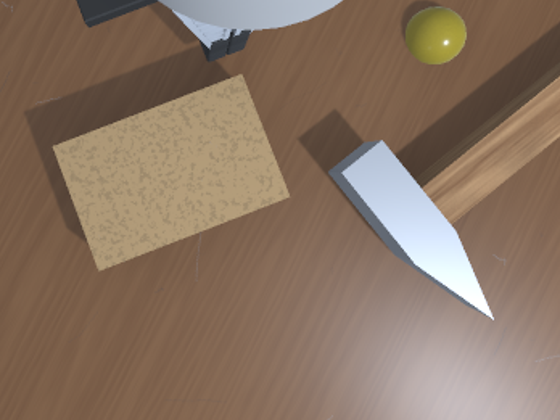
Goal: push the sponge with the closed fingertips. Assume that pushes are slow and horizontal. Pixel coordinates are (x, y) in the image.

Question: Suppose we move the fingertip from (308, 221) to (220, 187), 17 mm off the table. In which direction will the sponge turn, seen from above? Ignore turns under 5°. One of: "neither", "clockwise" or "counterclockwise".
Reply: counterclockwise
